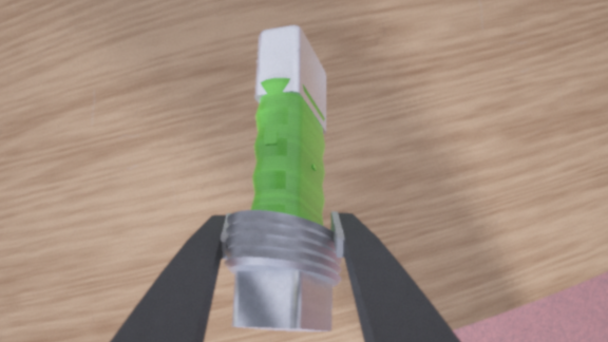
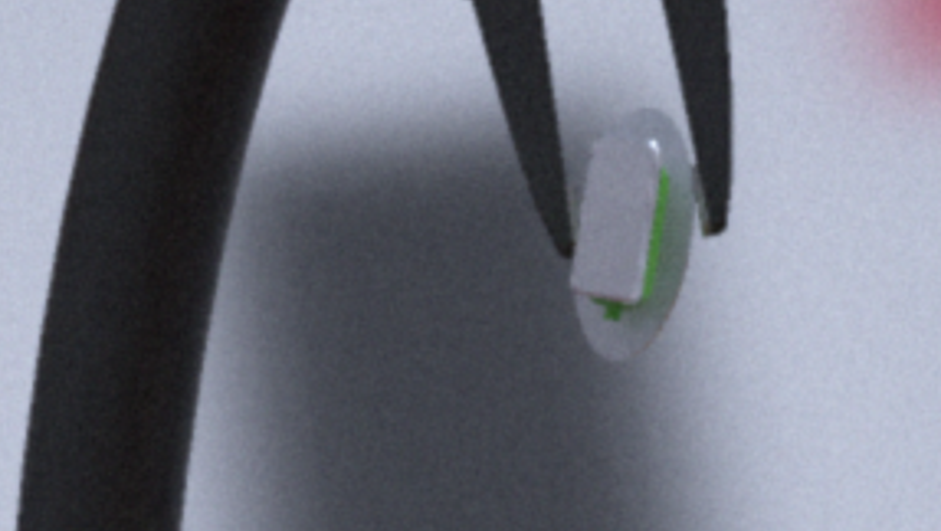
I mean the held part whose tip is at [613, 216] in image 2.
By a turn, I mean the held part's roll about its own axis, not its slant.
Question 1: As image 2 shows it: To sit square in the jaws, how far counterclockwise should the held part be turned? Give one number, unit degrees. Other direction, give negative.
19
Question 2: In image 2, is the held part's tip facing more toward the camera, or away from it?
Toward
